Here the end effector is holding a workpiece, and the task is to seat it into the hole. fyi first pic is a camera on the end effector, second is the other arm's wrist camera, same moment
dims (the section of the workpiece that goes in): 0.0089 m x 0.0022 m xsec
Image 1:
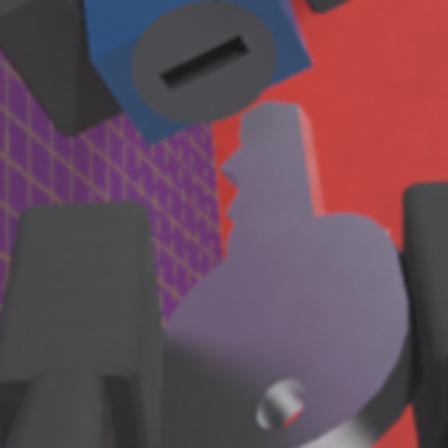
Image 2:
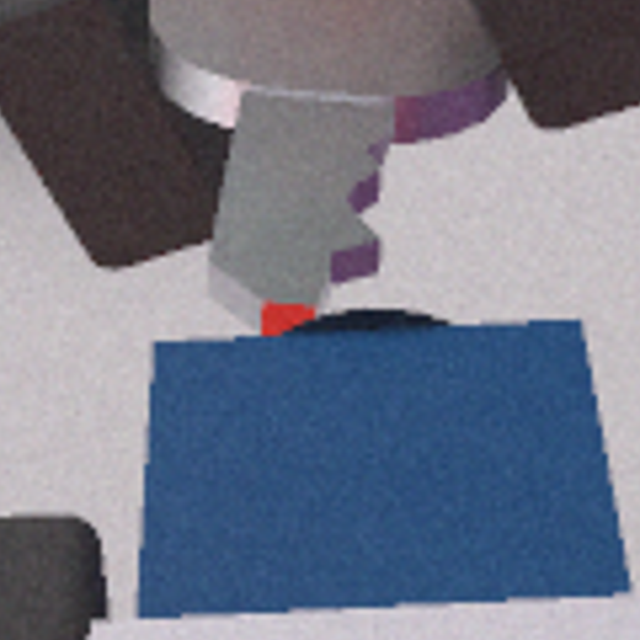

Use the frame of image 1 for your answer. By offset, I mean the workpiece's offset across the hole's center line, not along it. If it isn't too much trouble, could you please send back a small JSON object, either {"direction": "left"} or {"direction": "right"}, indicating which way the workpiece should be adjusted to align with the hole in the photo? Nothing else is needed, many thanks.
{"direction": "left"}
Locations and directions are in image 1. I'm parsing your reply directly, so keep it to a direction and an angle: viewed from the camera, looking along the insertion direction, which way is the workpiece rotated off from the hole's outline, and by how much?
counterclockwise 6.3°
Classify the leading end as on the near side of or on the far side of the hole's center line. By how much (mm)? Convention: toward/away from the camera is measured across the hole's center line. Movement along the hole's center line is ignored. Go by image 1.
0 mm
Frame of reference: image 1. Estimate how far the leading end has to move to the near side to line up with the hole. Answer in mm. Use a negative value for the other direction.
0
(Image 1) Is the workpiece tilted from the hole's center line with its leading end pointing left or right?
Right
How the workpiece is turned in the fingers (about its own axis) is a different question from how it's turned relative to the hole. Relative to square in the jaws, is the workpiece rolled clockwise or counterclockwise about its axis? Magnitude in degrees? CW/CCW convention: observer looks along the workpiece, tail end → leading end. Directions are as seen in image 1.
28.0° counterclockwise
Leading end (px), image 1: (260,115)
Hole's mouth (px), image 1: (204,63)
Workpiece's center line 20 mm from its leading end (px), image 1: (275,260)
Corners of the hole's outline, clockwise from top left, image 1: (158,74), (239,34), (250,52), (169,92)
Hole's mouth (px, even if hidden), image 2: (373,441)
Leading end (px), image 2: (288,321)
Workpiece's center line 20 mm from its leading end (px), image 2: (321,106)
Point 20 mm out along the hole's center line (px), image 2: (359,209)
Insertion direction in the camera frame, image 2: [-0.01, 0.48, -0.87]
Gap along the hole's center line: 11 mm
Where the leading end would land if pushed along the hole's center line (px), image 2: (290,458)
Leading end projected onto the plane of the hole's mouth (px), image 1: (241,51)
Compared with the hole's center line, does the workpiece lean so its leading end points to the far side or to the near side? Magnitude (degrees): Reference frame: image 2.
2.4° to the far side
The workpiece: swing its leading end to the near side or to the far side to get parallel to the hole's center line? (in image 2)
Near side
